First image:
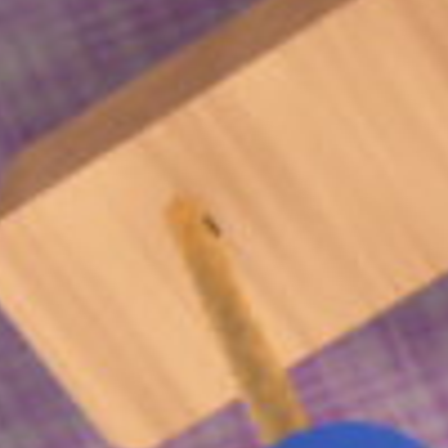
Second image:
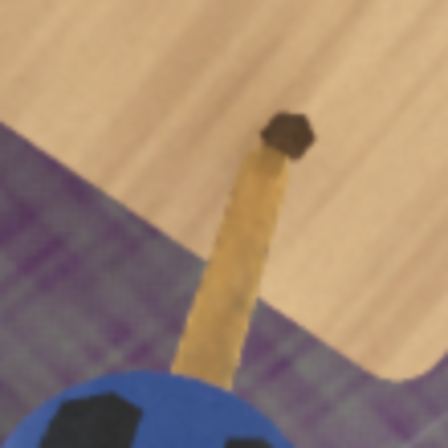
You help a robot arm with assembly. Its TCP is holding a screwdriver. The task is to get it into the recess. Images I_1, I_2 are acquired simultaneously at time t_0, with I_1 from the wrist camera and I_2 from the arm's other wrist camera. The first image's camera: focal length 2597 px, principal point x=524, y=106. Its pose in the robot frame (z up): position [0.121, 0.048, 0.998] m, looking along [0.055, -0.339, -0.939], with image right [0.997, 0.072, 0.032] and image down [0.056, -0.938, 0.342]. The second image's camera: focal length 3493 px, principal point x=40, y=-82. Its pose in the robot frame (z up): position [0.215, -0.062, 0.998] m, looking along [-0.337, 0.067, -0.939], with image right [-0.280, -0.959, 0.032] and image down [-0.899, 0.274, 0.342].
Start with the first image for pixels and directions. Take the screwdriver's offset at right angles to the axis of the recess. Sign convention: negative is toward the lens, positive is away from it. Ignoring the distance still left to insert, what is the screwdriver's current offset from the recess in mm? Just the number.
-2.0
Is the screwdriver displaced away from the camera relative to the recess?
No
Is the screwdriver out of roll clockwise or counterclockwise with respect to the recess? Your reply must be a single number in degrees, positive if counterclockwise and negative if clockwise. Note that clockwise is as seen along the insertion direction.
-16
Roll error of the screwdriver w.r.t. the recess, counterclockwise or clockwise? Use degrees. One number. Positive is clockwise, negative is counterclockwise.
16
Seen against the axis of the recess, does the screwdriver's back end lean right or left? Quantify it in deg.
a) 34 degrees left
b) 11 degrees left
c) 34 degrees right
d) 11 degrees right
d
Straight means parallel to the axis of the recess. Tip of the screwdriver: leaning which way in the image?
Left
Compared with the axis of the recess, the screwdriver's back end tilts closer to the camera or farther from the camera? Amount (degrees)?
Closer, 9 degrees
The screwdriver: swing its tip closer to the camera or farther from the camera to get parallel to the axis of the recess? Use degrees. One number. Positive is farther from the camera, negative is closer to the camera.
-9
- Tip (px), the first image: x=180, y=212
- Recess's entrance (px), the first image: x=198, y=232
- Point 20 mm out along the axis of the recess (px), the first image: x=180, y=312
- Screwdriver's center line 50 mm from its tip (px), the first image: x=258, y=376
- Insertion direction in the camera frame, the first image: [-0.03, -0.34, 0.94]
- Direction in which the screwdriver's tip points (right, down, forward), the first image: [-0.26, -0.24, 0.94]
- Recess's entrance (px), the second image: x=287, y=136
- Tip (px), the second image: x=265, y=167
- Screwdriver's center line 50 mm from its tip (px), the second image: x=209, y=350
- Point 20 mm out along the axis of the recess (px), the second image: x=315, y=246
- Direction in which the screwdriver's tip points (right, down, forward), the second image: [0.14, -0.17, 0.98]
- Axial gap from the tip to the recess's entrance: 0.5 mm
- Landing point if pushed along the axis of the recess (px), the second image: x=265, y=164
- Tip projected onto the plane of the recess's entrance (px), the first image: x=181, y=210
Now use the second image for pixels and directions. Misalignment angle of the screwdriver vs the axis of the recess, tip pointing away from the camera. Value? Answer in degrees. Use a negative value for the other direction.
12
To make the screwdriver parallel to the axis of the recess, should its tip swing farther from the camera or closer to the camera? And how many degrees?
Closer, 12 degrees
